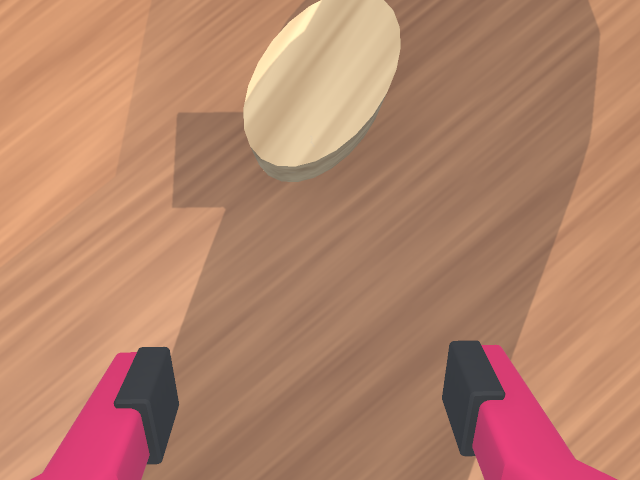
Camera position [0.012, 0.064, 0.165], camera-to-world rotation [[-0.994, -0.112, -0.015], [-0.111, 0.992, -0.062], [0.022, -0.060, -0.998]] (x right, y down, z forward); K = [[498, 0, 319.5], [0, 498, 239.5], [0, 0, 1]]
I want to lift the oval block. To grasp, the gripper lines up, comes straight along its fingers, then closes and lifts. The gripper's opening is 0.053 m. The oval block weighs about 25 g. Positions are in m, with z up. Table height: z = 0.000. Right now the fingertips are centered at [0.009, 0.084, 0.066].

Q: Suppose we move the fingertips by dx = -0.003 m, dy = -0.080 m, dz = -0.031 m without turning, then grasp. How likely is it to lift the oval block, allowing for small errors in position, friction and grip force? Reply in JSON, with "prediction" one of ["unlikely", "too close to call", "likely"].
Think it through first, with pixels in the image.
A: Open fingertips: [256, 52] and [453, 50]
Their height above the table: 0.035 m
Way in: clear.
Between the pads: nothing. They close 0.007 m short of it.
Answer: {"prediction": "unlikely"}

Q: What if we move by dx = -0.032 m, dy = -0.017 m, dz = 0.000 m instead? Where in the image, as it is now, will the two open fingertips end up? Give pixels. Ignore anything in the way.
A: [349, 308] and [612, 303]

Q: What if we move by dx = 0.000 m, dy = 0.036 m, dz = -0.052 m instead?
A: [206, 462] and [385, 457]

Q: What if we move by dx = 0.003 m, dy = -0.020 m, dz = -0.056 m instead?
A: [221, 271] and [391, 268]
